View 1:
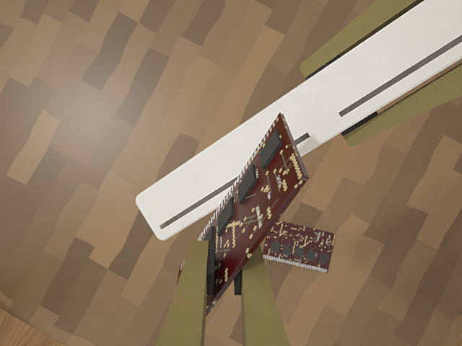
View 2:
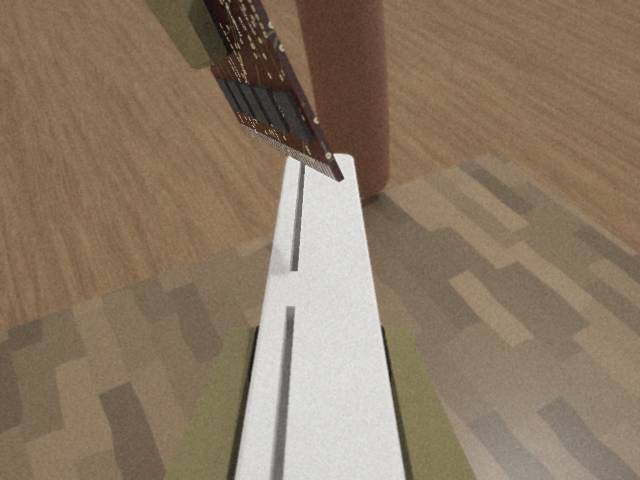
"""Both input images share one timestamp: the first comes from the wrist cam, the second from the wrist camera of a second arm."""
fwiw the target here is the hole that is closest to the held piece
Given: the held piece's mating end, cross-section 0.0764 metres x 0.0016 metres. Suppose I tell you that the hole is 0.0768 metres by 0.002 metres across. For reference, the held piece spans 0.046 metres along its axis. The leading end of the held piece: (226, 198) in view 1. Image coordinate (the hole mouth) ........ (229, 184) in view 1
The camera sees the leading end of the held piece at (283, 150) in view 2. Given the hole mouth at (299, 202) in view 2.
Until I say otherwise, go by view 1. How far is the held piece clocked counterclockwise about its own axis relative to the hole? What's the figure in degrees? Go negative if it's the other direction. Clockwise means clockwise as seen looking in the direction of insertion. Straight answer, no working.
25

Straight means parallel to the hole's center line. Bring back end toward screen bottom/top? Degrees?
Toward screen top, 19°

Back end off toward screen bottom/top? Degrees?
Toward screen bottom, 19°

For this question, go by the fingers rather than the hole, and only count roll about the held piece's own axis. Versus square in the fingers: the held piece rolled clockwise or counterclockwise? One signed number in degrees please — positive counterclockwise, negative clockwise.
-28

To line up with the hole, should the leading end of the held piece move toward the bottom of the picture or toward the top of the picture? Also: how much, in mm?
2 mm up
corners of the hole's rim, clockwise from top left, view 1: (161, 224), (304, 134), (307, 138), (163, 228)
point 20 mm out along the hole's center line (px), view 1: (214, 193)
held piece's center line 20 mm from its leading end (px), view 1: (225, 230)
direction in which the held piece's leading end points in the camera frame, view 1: [-0.01, -0.46, 0.89]
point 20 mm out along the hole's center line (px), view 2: (297, 135)
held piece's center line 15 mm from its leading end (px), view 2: (258, 101)
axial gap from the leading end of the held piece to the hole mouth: 16 mm
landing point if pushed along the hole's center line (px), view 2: (285, 204)
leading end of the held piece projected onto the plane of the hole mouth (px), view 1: (237, 190)
